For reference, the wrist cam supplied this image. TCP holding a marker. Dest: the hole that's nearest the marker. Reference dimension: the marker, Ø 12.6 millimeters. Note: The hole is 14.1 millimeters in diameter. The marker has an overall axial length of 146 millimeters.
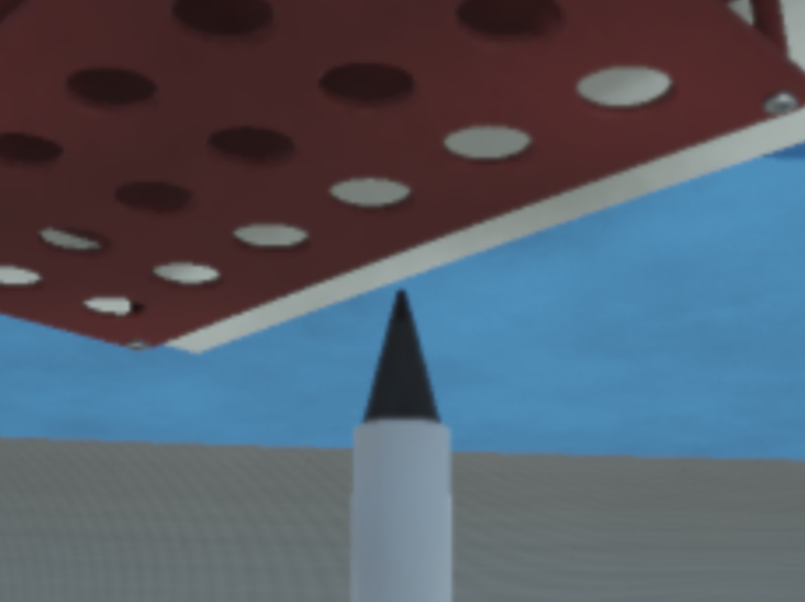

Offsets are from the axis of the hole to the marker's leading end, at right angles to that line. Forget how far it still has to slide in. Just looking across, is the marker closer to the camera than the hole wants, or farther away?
closer
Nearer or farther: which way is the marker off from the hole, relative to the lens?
Nearer
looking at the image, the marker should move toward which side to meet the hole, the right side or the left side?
the left side
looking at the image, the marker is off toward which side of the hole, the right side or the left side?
the right side
